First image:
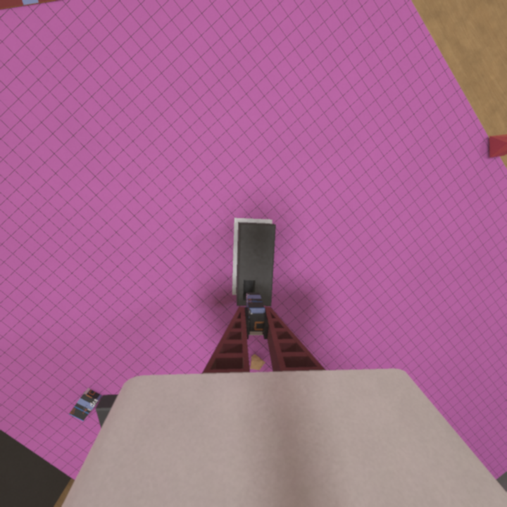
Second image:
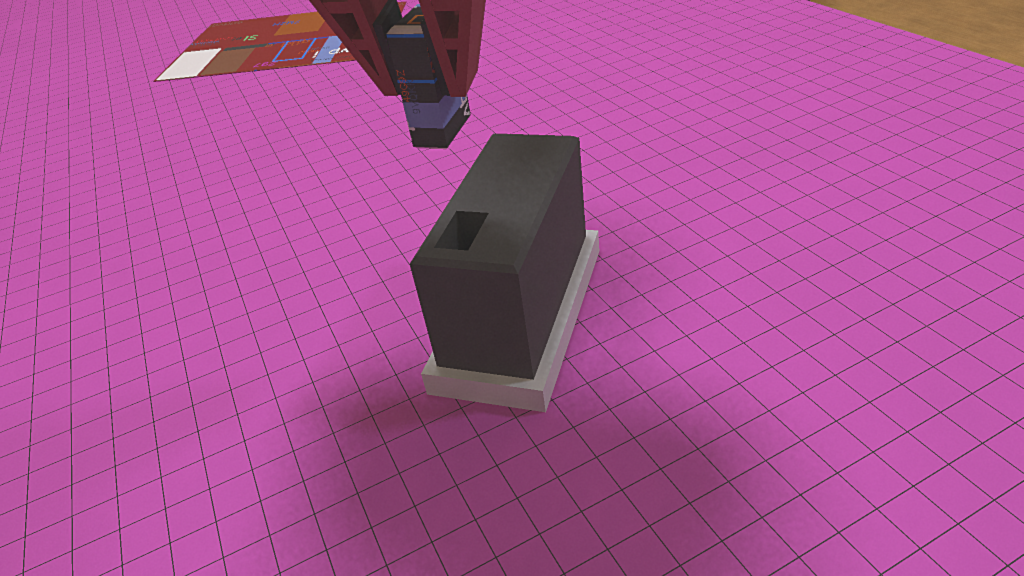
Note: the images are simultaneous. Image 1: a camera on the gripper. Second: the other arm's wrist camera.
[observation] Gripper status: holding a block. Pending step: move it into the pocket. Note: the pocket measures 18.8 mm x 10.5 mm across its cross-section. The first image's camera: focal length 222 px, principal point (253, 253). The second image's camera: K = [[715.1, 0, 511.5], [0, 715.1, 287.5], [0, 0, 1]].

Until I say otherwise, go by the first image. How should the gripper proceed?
It's lined up and straight, so guide it straight in.

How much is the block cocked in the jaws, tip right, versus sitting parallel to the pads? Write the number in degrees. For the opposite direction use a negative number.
0

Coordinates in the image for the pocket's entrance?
(249, 290)

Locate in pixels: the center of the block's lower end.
(252, 303)

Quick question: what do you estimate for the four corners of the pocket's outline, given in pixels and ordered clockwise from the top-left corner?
(243, 280), (255, 280), (254, 300), (242, 300)

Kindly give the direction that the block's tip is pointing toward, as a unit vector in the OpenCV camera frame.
[-0.09, -0.16, 0.98]

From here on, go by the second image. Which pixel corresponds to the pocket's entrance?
(462, 229)

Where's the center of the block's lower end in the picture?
(443, 133)

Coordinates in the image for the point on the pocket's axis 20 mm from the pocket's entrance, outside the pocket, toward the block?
(450, 169)

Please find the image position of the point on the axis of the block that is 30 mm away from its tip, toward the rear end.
(420, 19)

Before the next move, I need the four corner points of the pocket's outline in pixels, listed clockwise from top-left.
(456, 210), (489, 212), (468, 250), (433, 247)

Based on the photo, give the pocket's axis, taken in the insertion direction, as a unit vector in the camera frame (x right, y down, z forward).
[0.12, 0.77, 0.63]

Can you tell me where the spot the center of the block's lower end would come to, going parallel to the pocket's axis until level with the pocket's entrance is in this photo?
(462, 230)

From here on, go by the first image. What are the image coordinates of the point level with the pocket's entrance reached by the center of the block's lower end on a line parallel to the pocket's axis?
(249, 290)
